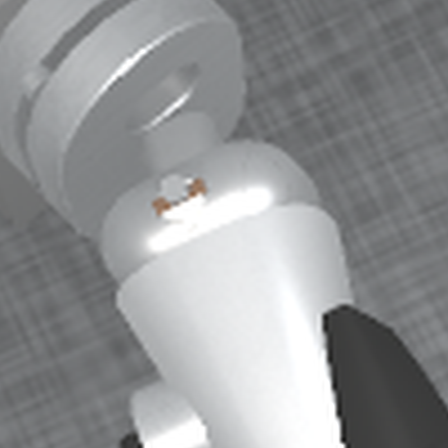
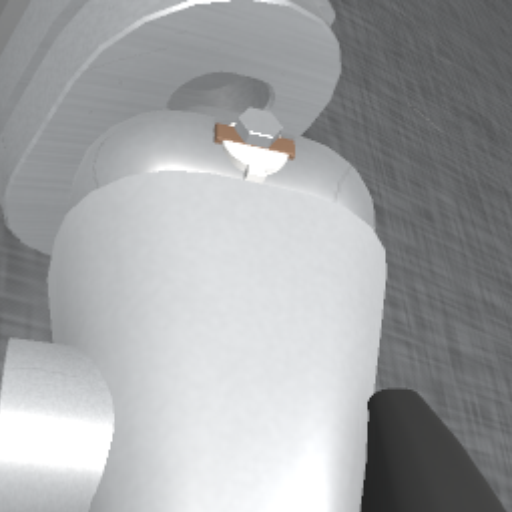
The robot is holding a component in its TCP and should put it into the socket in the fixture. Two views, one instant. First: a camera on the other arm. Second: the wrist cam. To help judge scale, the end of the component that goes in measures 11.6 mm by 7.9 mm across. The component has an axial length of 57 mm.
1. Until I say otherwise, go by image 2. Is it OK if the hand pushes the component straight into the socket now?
Not yet. Swing the component's tail end 14.0° right and 16.0° away from the camera, pivoting on its leading end. Twist it 16.6° clockwise, as seen from its tail end. Shift the component 2 mm right and 1 mm away from the camera. Then slide it straight in.
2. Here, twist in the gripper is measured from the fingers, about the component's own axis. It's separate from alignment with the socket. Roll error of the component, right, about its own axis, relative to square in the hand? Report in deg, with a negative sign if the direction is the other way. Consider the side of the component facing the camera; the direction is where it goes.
+17.1
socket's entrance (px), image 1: x=164, y=99
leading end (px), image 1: x=174, y=130
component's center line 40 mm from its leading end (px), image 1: x=273, y=376
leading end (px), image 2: x=215, y=133
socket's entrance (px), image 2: x=221, y=104
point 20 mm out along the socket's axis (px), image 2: x=277, y=242
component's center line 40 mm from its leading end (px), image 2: x=214, y=443
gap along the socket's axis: 5 mm
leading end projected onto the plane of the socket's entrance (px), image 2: x=204, y=104
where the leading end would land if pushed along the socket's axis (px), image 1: x=153, y=109
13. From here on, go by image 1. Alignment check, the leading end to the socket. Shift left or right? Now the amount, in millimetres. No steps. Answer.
right, 2 mm
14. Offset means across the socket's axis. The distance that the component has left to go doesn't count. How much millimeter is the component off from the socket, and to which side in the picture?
2 mm to the left
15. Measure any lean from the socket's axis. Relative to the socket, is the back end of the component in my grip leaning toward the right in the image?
No
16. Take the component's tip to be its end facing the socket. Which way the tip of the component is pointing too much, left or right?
It points too much to the right.
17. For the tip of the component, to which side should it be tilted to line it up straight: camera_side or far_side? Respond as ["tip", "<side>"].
["tip", "camera_side"]
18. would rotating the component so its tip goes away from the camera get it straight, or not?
no
